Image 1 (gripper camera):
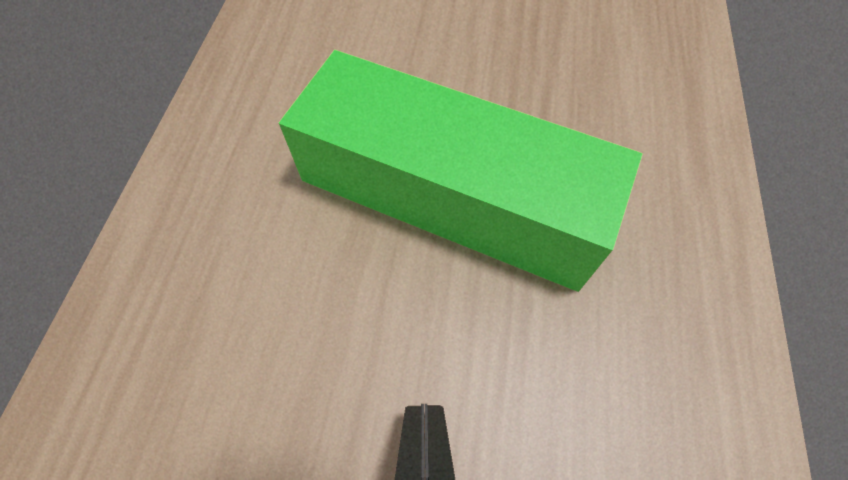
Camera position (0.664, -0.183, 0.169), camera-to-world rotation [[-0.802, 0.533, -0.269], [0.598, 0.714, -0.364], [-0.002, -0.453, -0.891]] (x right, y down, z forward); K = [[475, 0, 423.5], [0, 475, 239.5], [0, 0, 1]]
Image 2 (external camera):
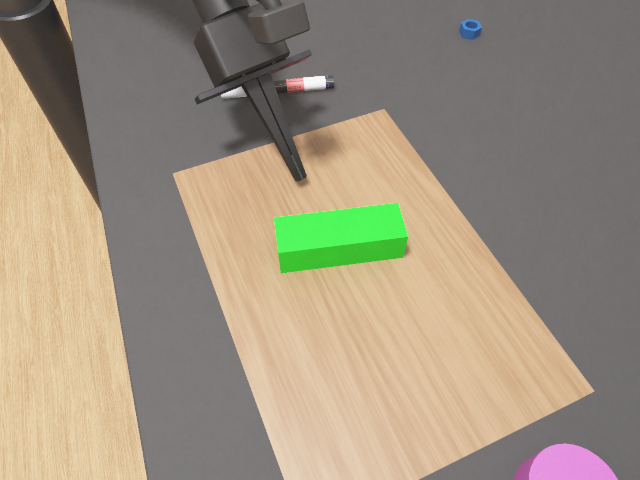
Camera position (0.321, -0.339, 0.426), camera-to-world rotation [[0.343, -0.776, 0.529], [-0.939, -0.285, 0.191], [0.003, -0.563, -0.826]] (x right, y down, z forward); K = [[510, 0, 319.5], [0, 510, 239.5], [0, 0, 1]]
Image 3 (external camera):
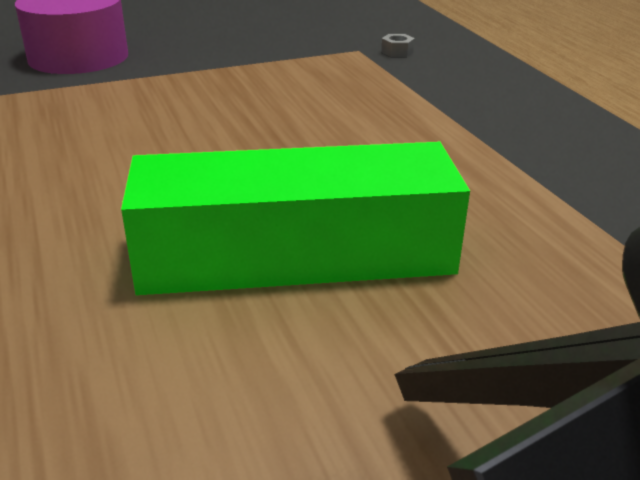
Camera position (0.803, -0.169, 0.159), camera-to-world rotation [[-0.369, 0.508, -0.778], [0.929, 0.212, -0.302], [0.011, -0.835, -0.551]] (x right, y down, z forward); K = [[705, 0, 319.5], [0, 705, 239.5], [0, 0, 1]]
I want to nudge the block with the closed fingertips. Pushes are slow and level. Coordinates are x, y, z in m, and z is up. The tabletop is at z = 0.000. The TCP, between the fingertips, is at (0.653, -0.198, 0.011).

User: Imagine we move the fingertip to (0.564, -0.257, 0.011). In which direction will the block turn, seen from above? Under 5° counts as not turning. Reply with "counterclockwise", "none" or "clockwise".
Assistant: counterclockwise
